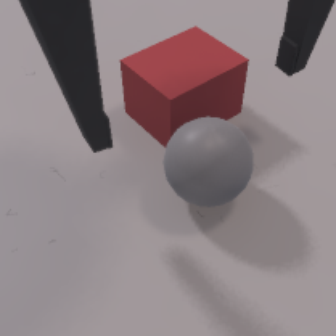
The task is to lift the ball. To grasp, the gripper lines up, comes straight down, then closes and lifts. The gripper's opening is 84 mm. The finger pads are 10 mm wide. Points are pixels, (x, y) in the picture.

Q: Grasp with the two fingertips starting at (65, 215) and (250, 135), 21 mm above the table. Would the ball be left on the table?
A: No
